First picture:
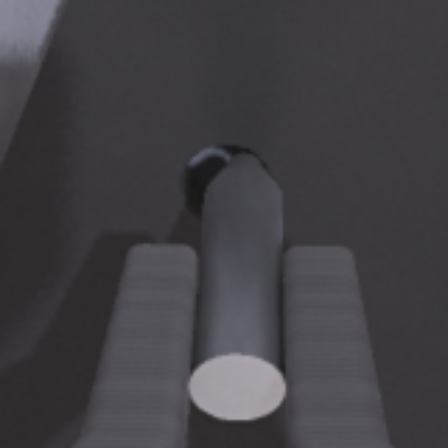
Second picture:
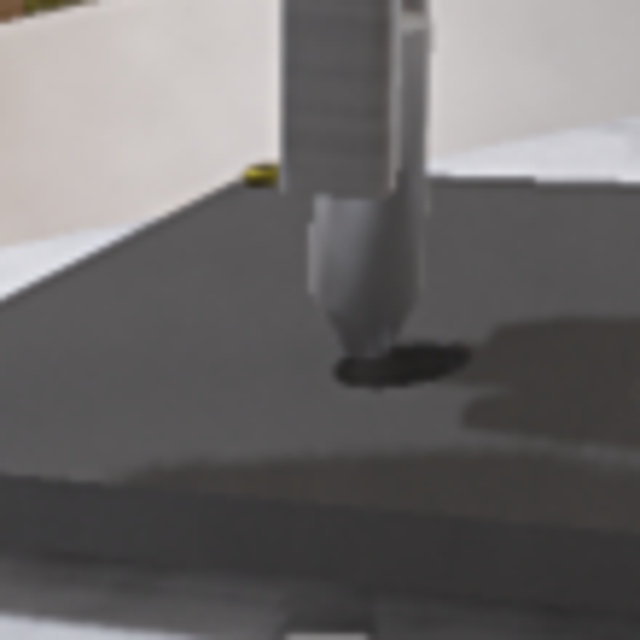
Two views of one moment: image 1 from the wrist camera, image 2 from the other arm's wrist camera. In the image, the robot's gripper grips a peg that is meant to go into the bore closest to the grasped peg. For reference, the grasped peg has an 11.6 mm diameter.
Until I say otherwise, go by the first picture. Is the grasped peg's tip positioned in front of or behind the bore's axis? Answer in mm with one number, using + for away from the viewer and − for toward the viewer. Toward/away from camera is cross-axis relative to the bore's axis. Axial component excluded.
-4.3
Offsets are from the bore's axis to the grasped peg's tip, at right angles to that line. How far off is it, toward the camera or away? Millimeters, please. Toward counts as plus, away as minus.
+4.3 mm
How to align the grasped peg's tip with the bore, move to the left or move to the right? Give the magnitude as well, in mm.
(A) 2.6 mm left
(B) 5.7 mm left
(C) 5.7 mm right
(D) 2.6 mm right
A
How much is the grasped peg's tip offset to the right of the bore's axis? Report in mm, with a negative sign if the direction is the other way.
2.6
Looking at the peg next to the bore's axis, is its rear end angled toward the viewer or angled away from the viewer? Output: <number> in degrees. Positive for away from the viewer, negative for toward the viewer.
9
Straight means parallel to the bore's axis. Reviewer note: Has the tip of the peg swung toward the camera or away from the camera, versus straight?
The tip has swung 9° toward the camera.
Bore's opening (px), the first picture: (226, 186)
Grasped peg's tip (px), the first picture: (244, 164)
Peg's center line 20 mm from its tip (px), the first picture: (240, 275)
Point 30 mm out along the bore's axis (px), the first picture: (216, 338)
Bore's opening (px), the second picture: (402, 362)
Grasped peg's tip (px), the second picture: (365, 351)
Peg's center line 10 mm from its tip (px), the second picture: (368, 261)
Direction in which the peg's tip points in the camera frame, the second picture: [-0.09, 0.95, 0.30]
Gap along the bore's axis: 0.5 mm
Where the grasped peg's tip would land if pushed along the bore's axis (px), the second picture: (366, 356)
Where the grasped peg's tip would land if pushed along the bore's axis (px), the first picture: (244, 162)
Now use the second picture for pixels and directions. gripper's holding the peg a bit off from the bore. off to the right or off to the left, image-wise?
to the left
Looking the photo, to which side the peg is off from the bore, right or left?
Left
